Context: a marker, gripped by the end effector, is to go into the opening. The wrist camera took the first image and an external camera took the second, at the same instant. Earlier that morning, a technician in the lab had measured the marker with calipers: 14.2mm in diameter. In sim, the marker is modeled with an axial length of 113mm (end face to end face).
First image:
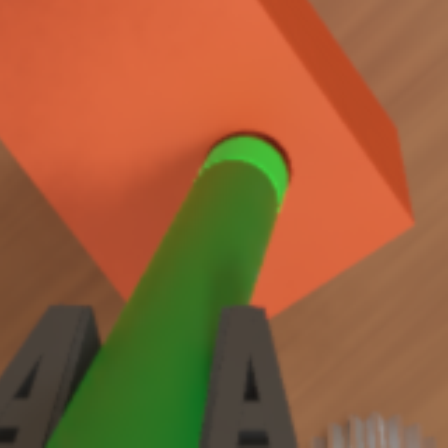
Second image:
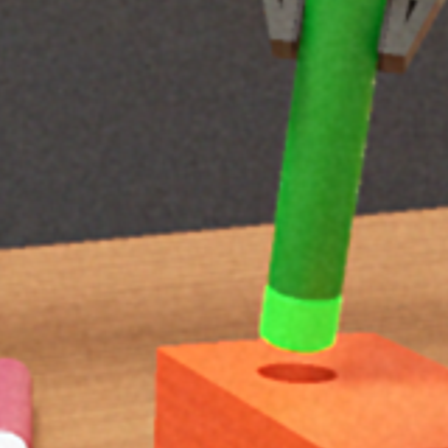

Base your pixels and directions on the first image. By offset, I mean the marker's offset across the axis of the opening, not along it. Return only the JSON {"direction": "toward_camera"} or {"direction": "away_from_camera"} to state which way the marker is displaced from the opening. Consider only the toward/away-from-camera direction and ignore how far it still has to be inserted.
{"direction": "toward_camera"}
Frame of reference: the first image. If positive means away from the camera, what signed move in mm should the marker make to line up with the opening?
+3 mm
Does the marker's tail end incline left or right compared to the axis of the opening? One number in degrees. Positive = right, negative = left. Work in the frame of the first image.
-7
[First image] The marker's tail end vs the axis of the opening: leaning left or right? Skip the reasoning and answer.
Left
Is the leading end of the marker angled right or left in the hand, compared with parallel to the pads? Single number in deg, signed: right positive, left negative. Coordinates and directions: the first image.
0
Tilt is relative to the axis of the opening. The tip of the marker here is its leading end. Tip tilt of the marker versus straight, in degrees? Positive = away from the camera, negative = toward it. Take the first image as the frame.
+8°
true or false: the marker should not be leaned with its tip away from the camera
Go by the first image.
true
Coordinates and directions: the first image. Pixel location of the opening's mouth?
[246, 172]
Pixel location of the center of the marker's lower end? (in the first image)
[245, 178]
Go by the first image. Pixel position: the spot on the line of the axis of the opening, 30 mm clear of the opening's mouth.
[236, 276]
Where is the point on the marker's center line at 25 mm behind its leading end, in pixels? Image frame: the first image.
[217, 242]
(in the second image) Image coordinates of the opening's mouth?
[297, 373]
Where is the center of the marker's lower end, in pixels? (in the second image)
[296, 340]
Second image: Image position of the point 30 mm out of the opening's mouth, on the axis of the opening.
[303, 222]
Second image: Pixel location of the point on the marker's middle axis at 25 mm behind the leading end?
[314, 219]
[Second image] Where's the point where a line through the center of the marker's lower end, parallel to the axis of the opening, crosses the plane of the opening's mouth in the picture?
[295, 376]
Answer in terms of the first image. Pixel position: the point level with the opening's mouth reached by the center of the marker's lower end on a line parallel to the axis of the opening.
[247, 157]
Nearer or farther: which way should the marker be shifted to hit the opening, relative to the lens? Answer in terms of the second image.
Farther
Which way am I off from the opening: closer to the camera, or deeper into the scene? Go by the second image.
Closer to the camera.
